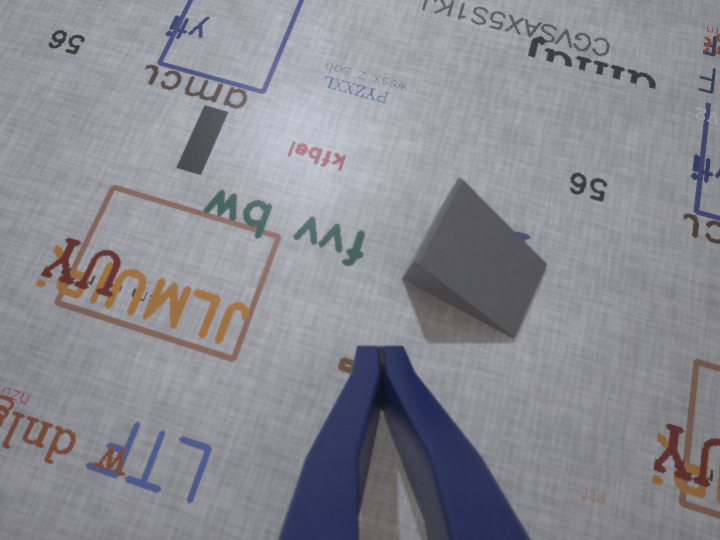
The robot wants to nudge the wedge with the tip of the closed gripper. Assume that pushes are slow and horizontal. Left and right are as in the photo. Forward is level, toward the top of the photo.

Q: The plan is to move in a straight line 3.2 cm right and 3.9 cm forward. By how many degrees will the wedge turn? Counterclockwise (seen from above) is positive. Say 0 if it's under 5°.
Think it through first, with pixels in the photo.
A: The push goes from [379, 368] to [447, 281].
In the photo, it goes mostly up.
The center of mass is at [465, 257].
The push's line passes through the center of mass.
Pushing up, through the center of mass, slides it with almost no turn.
Answer: 0
